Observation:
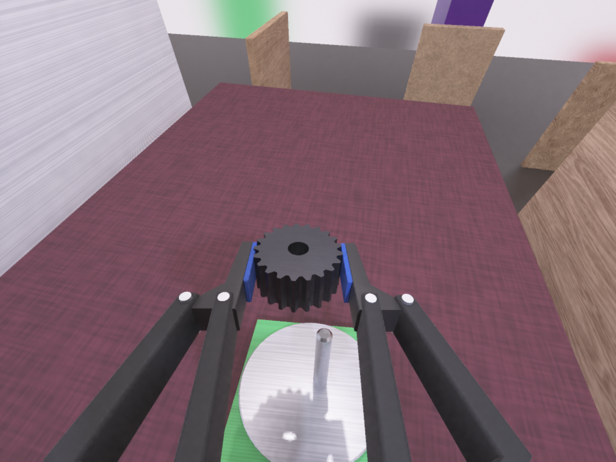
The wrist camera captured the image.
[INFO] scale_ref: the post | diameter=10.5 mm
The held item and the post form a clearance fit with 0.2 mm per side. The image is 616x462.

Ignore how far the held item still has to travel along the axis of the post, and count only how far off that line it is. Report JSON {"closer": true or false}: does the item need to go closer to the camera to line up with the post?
{"closer": true}

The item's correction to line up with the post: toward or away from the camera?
Toward

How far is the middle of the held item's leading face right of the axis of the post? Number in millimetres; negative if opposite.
-17.5

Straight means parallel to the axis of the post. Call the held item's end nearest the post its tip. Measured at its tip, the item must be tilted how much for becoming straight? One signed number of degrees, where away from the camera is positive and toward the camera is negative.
-2.6°

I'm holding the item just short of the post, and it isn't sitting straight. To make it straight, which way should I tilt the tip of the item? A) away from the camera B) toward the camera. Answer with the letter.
B
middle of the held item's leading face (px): (298, 278)
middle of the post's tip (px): (324, 333)
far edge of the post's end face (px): (324, 328)
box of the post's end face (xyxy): [318, 328, 330, 338]
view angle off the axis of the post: 36.3°
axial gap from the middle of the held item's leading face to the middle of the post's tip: 44.0 mm
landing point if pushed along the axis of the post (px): (297, 329)
